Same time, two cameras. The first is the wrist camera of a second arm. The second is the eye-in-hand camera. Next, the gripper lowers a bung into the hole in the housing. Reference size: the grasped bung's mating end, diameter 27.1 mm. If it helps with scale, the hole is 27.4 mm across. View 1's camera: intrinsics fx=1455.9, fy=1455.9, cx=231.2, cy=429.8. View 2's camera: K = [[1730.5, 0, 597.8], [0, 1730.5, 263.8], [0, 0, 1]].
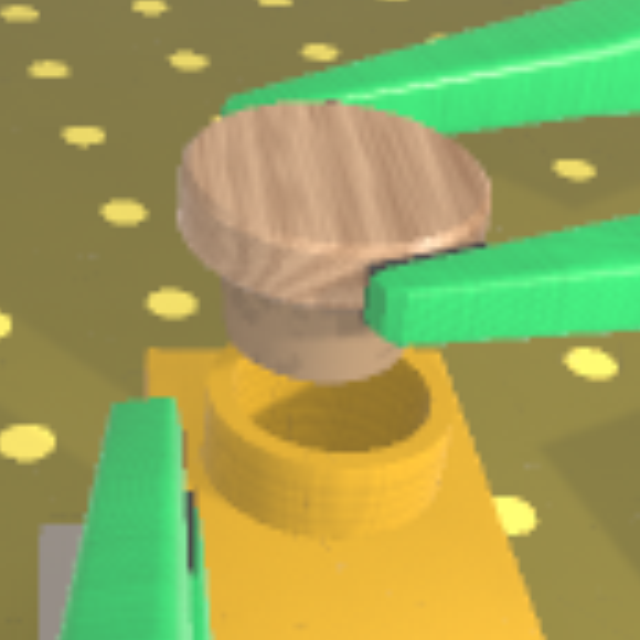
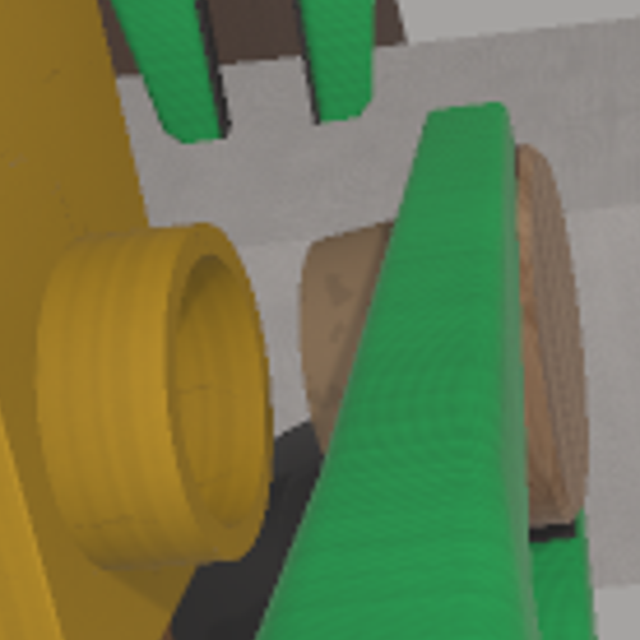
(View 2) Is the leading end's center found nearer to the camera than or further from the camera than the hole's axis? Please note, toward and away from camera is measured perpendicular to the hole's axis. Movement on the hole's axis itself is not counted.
Further

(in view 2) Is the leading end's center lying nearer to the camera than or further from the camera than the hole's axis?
Further

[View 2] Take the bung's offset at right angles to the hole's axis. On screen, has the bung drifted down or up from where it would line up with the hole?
Up

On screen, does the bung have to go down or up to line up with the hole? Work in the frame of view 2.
Down
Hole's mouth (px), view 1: [331, 389]
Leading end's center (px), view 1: [315, 328]
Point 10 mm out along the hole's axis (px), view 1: [340, 328]
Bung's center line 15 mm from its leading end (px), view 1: [329, 229]
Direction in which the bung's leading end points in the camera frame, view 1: [-0.08, 0.78, 0.62]
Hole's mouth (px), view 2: [223, 390]
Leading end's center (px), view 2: [332, 355]
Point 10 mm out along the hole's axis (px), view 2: [321, 380]
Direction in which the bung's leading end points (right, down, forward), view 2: [-0.99, 0.11, 0.09]
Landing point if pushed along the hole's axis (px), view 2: [230, 366]
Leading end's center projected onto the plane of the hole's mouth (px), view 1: [307, 394]
